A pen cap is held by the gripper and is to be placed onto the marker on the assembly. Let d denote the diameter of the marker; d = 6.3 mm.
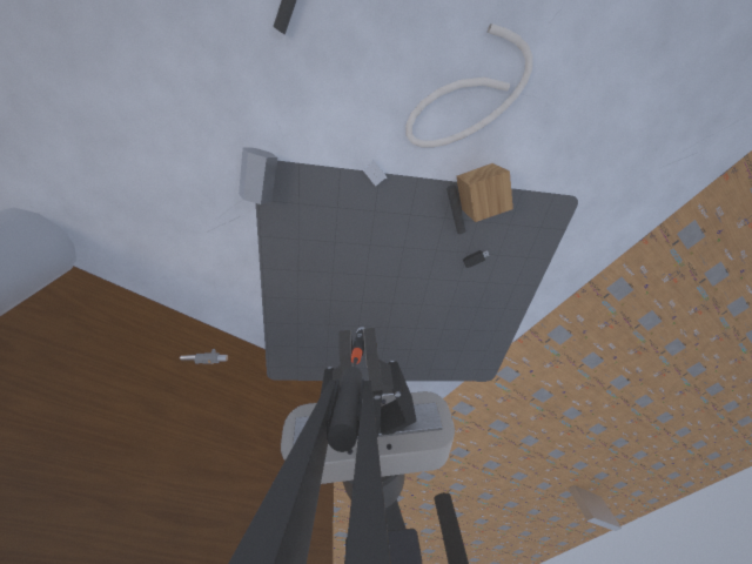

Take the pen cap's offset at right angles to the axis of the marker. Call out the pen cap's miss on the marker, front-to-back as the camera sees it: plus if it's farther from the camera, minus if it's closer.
+1 mm
